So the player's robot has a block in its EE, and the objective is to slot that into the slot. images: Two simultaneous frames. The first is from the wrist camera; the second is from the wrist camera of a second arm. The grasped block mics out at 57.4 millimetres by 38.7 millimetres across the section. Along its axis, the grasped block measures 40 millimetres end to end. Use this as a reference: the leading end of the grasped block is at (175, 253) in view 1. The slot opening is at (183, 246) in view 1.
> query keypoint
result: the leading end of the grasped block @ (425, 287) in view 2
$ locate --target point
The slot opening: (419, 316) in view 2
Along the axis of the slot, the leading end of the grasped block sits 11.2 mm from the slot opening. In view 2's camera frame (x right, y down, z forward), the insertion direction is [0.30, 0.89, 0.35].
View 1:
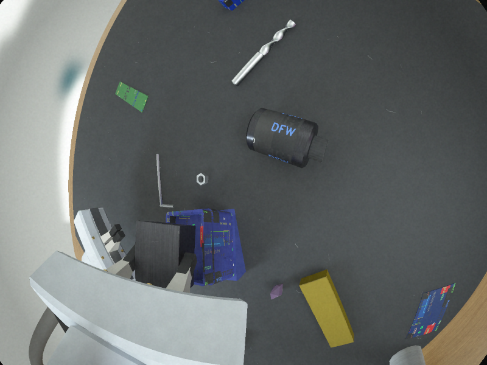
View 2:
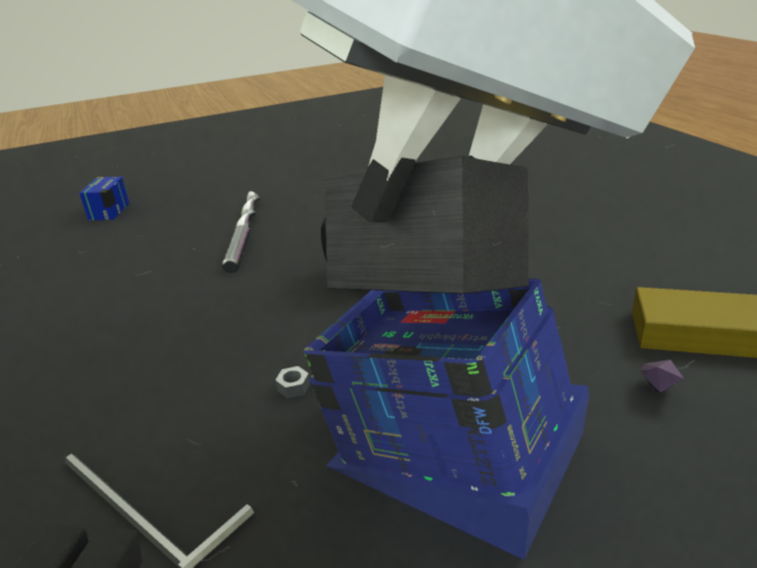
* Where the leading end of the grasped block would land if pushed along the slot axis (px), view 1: (183, 252)
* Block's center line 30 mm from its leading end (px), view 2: (424, 199)
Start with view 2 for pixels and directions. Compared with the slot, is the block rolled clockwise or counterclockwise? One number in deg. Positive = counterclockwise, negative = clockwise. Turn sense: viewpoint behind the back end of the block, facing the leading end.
-5
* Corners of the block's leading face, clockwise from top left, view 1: (158, 221), (195, 225), (193, 284), (157, 278)
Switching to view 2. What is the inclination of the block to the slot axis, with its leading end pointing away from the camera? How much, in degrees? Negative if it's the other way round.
-18
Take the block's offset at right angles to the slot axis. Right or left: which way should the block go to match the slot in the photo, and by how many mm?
Left, 5 mm
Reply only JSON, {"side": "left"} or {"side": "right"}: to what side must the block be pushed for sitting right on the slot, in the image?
{"side": "left"}
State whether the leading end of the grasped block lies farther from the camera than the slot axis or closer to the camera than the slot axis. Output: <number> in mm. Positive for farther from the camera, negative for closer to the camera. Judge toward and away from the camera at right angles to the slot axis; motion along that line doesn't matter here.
-3
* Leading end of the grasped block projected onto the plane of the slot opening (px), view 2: (434, 315)
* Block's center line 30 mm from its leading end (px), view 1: (160, 258)
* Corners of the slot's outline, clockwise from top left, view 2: (315, 347), (382, 287), (527, 283), (472, 355)
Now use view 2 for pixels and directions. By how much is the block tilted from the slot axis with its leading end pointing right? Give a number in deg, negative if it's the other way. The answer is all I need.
-17
